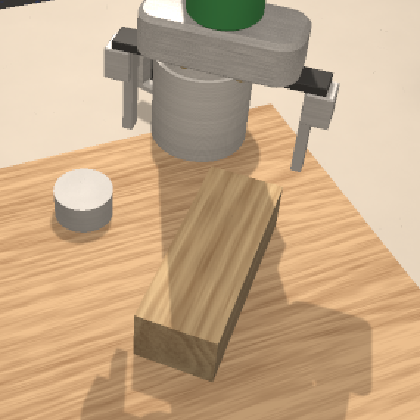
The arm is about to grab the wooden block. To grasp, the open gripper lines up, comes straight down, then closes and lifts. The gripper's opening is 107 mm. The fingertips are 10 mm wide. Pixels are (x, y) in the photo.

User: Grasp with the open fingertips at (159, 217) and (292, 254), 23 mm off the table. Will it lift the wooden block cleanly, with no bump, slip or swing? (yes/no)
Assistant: yes
